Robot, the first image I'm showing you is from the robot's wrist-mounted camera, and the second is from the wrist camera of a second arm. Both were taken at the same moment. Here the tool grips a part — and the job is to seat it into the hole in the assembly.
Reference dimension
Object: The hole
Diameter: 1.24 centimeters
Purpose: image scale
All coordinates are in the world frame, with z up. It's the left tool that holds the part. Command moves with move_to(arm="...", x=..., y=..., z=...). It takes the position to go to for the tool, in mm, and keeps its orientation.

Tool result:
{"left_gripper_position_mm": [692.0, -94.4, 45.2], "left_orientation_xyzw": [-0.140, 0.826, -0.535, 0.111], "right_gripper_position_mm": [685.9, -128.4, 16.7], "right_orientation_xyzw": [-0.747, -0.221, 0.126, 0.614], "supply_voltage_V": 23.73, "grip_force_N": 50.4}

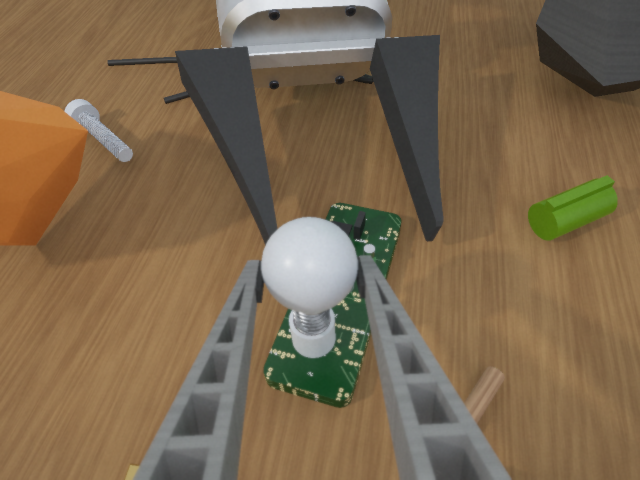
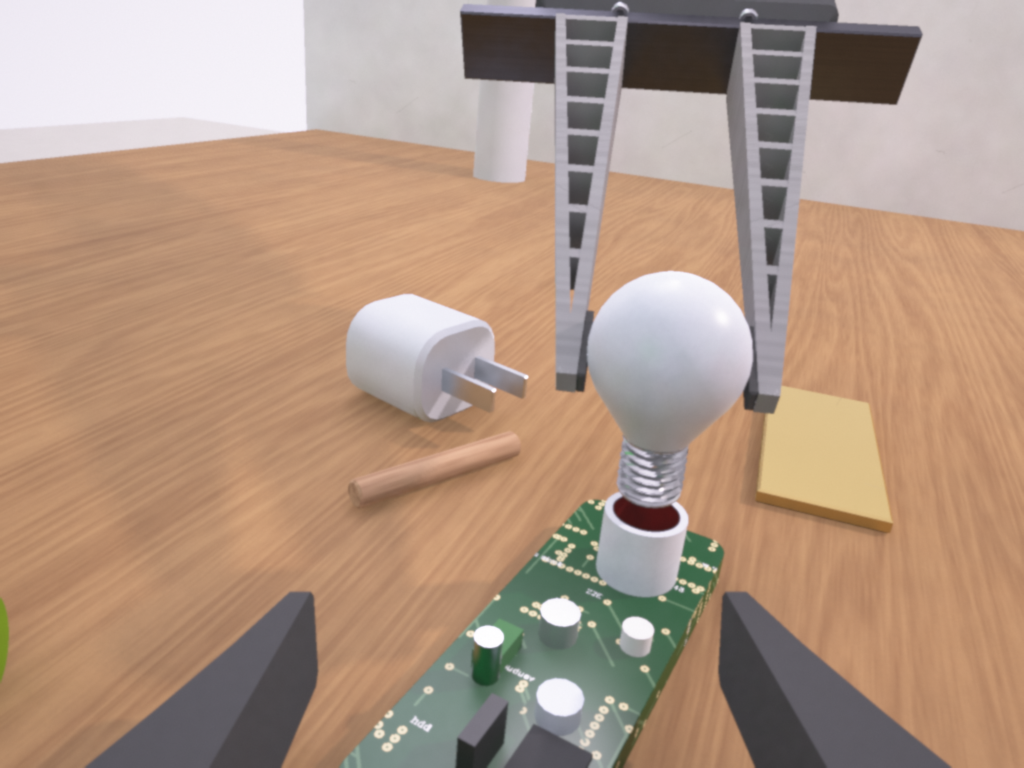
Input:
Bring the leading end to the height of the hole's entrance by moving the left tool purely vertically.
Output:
move_to(arm="left", x=692.0, y=-94.4, z=42.0)
